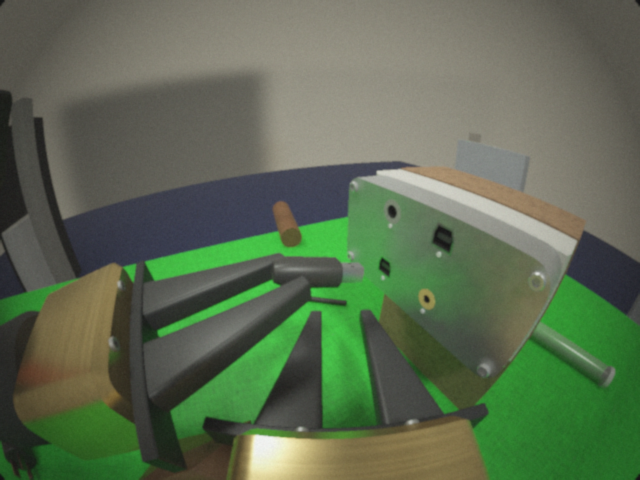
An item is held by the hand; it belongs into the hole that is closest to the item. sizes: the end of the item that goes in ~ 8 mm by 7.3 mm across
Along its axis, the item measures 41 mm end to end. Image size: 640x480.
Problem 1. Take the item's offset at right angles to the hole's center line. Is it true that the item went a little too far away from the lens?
Yes

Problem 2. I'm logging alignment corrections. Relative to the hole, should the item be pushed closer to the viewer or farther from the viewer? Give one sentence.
It should be pushed closer to the viewer.

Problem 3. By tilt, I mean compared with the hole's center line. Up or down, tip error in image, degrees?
Down 15°

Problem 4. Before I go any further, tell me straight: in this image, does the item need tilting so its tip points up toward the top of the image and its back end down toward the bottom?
Yes

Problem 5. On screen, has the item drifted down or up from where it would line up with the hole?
Up

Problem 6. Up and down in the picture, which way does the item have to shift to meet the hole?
Down

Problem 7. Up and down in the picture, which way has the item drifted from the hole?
Up
